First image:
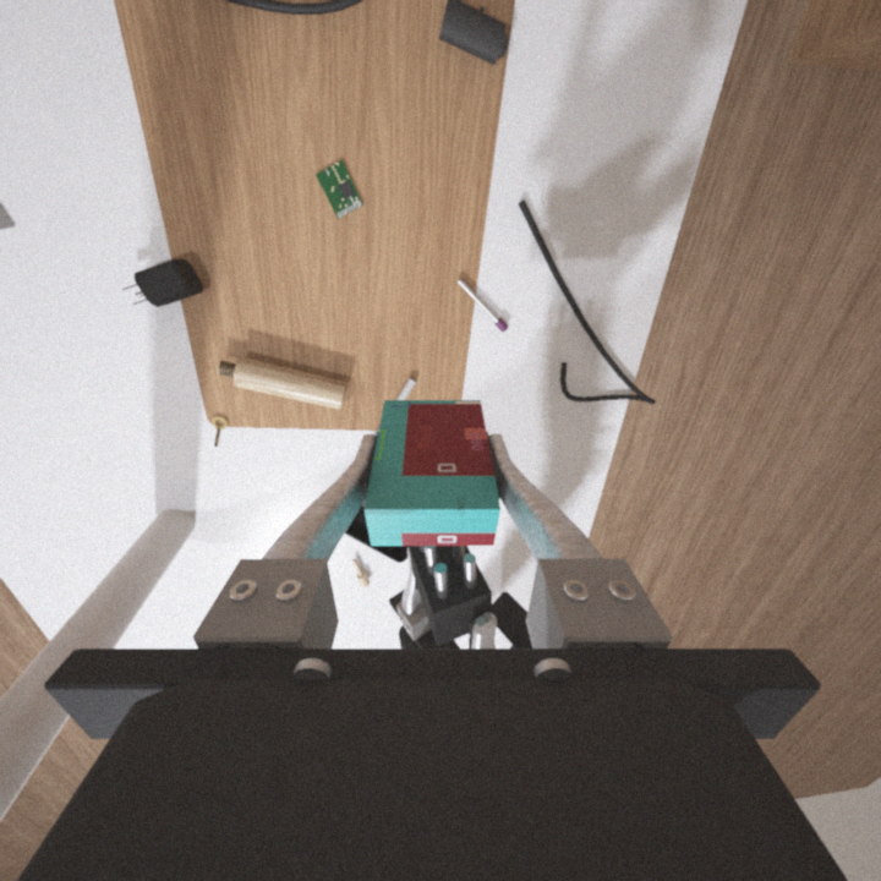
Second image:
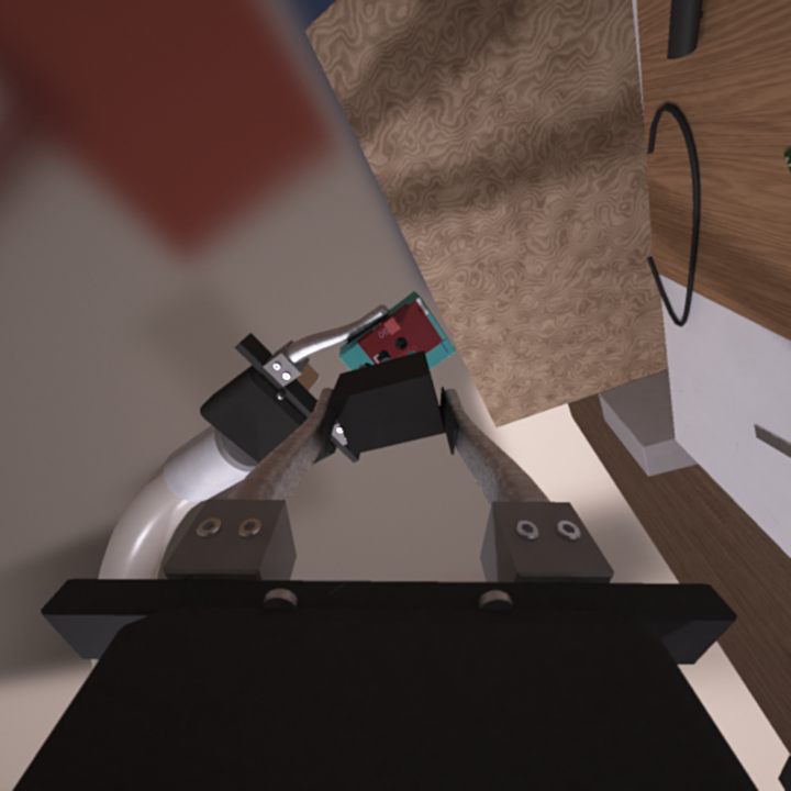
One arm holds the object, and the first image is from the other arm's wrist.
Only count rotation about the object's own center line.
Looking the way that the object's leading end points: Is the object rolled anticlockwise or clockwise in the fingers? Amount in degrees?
17° anticlockwise
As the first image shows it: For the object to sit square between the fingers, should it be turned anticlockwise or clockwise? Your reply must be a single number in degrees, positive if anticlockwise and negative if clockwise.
17
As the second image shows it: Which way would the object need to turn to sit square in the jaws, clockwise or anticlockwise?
clockwise
